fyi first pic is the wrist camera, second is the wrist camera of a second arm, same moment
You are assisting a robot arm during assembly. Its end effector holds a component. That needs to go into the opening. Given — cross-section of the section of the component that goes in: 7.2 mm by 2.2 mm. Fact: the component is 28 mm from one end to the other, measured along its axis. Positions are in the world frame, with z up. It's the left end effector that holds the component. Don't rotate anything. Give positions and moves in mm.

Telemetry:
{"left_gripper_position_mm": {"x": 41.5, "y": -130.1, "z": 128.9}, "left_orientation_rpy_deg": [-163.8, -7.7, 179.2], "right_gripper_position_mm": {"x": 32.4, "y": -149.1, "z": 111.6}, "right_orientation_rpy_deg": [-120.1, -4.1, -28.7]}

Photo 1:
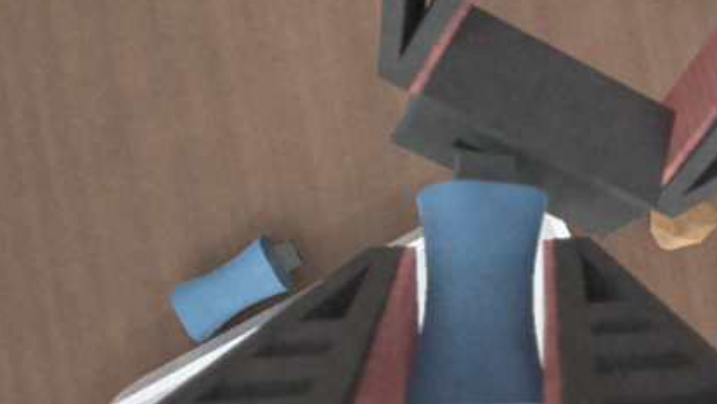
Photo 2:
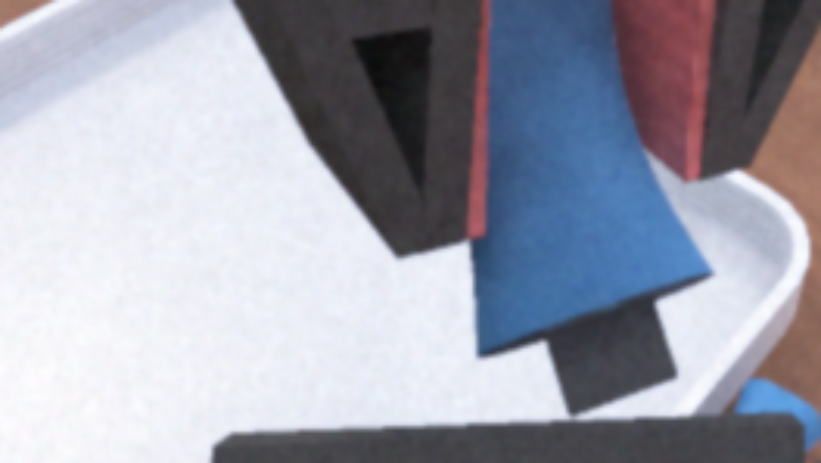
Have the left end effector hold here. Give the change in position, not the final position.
{"x": 0.0, "y": 0.0, "z": 0.0}
